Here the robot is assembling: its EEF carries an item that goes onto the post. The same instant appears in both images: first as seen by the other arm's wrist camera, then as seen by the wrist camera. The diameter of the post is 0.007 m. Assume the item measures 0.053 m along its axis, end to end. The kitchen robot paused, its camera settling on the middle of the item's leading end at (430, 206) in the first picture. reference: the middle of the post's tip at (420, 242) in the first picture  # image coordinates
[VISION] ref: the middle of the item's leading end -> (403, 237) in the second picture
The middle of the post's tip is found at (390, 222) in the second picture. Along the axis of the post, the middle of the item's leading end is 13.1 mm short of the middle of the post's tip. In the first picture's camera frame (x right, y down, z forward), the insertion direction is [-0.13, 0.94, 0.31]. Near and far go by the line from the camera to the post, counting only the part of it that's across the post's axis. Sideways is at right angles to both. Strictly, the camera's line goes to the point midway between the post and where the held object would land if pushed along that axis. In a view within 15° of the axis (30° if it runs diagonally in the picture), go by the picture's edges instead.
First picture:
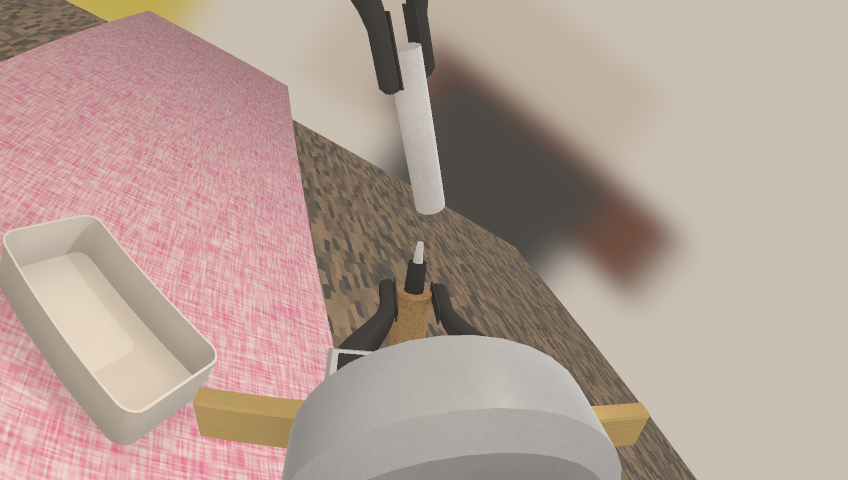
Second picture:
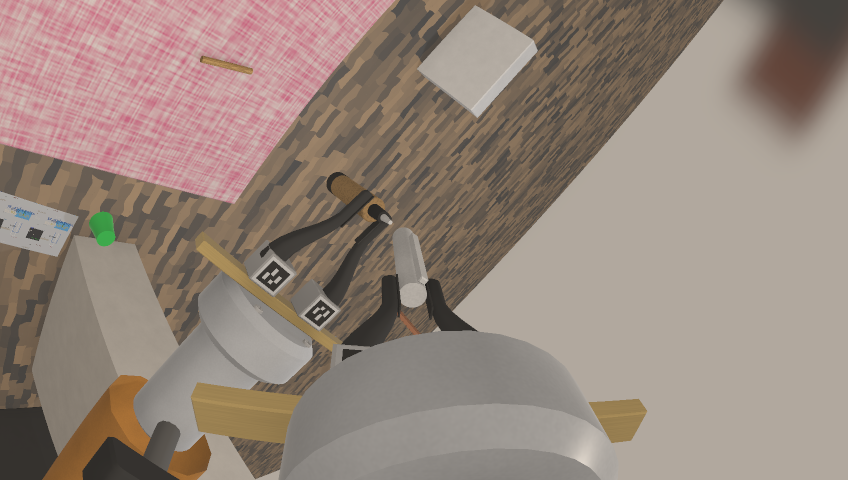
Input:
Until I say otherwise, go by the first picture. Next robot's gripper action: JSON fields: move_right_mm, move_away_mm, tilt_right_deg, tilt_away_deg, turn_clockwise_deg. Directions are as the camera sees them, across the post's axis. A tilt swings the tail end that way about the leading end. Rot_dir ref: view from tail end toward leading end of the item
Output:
{"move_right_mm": -1.6, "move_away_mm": 1.4, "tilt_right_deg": 15, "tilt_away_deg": 22, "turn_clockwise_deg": 0}
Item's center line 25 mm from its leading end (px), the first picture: (418, 137)
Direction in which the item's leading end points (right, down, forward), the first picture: [0.15, 0.78, 0.61]
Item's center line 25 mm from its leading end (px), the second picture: (407, 260)
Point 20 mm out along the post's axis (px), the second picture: (411, 238)
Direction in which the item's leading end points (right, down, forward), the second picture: [-0.10, -0.38, 0.92]
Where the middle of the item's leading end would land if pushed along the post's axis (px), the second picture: (389, 226)
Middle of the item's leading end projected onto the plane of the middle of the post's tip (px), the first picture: (425, 244)

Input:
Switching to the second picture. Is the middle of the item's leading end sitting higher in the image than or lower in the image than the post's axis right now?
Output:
Lower

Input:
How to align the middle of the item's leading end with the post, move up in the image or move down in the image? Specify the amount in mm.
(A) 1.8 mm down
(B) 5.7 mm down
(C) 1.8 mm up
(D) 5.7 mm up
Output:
C

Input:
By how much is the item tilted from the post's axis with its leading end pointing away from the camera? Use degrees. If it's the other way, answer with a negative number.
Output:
21
